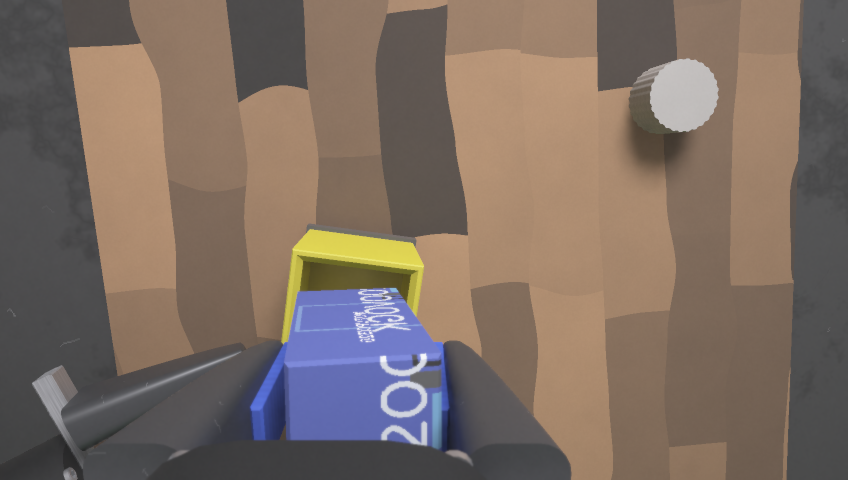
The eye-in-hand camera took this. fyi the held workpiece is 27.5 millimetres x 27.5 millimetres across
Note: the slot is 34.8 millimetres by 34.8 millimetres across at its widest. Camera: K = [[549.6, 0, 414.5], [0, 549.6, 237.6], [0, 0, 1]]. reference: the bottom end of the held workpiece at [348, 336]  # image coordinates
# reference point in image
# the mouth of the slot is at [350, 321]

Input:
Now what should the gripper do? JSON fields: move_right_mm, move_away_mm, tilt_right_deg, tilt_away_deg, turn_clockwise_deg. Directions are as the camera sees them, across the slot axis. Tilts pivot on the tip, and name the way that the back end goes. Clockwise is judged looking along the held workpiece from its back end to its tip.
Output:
{"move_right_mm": 0.1, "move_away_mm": 1.4, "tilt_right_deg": -5, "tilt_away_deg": 3, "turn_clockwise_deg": 8}
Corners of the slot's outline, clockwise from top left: [302, 262], [411, 275], [396, 378], [289, 367]
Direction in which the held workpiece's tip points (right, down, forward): [-0.17, -0.10, 0.98]
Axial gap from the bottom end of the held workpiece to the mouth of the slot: 19 mm
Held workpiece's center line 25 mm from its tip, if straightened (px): [343, 369]
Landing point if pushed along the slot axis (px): [350, 317]
